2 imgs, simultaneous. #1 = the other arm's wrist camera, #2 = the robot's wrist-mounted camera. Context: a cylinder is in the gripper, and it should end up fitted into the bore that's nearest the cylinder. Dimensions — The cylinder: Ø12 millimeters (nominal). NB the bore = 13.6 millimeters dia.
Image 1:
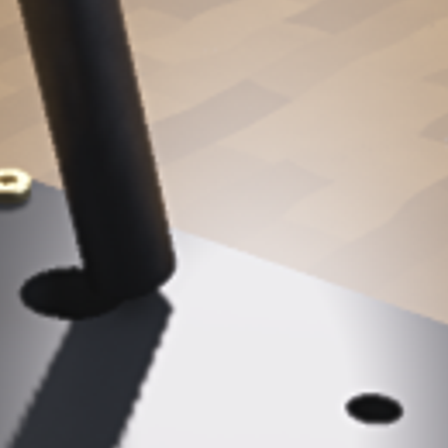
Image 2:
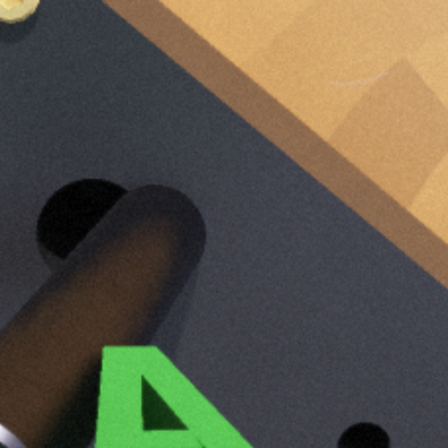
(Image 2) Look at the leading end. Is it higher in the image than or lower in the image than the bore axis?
Higher
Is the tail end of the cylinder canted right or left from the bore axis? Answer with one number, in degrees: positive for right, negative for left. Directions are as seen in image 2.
-12
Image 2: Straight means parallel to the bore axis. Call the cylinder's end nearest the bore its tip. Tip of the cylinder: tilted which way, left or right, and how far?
12° to the right
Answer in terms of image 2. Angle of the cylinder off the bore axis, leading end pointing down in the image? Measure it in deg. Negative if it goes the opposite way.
-1
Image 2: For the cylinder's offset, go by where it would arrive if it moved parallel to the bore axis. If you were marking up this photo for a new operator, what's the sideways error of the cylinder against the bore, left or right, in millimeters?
Right, 7.7 mm
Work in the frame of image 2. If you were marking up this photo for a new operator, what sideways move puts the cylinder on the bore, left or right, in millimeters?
Left, 7.7 mm
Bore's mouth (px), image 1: [72, 292]
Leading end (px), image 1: [132, 277]
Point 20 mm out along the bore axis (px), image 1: [71, 151]
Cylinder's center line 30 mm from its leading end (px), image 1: [84, 66]
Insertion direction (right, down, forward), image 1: [-0.01, 0.92, 0.39]
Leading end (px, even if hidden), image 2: [157, 233]
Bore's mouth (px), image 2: [92, 235]
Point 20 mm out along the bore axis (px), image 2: [87, 281]
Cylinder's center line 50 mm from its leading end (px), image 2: [50, 377]
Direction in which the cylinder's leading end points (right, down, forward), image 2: [0.20, -0.40, 0.89]
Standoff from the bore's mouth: 1.7 mm
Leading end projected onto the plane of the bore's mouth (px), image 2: [157, 229]
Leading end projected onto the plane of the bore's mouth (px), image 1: [132, 288]
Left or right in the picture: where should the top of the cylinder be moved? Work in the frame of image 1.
Right
